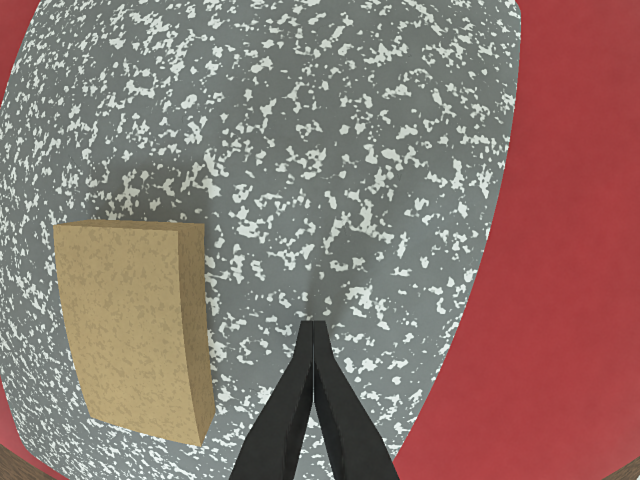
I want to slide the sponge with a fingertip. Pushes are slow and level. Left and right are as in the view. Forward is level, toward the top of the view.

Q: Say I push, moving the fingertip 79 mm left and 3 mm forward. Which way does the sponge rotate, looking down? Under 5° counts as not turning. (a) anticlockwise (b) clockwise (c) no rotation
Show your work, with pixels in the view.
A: The push goes from (313, 341) to (151, 327).
In the view, it goes mostly left.
The center of mass is at (134, 333). Projected to the push's height, it's at (141, 327).
The push's line passes through the center of mass.
Pushing left, through the center of mass, slides it with almost no turn.
Answer: c

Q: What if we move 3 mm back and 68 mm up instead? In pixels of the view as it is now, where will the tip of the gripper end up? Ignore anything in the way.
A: (313, 461)

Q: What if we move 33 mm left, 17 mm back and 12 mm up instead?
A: (239, 385)

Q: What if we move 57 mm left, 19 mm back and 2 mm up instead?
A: (196, 373)
